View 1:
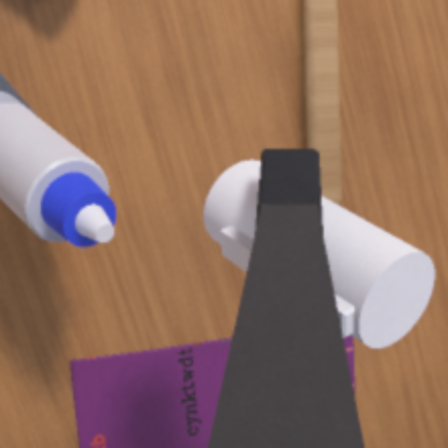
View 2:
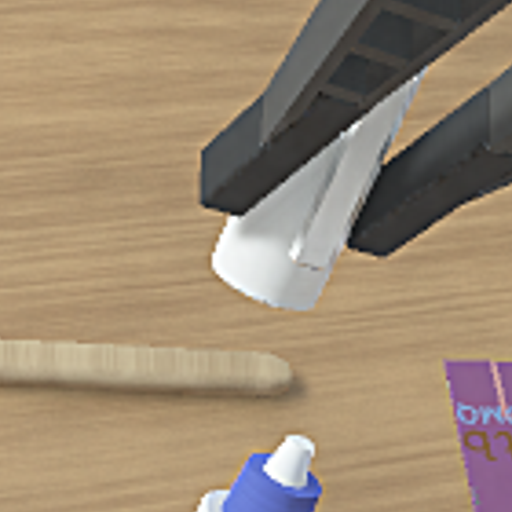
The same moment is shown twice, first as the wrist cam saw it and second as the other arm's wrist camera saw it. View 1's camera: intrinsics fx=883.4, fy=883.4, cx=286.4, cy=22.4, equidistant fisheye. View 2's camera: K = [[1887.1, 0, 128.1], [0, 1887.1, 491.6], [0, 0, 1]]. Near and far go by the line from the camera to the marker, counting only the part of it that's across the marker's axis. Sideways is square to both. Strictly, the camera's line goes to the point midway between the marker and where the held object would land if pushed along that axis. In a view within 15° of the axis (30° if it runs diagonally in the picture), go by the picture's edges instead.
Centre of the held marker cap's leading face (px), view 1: [240, 202]
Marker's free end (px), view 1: [105, 233]
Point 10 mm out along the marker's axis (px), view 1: [132, 256]
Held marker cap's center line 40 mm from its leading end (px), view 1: [392, 297]
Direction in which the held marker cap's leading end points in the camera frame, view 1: [-0.65, -0.25, 0.72]
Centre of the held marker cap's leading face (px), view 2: [262, 282]
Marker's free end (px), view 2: [301, 442]
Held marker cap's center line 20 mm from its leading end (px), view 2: [315, 167]
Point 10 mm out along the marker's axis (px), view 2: [328, 385]
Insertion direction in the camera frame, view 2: [-0.37, 0.82, 0.44]
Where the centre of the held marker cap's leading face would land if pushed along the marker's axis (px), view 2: [226, 362]
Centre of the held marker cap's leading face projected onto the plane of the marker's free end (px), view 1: [196, 173]
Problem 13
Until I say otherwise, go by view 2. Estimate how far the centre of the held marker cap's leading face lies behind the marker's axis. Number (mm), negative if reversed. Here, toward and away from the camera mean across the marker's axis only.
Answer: 16.4
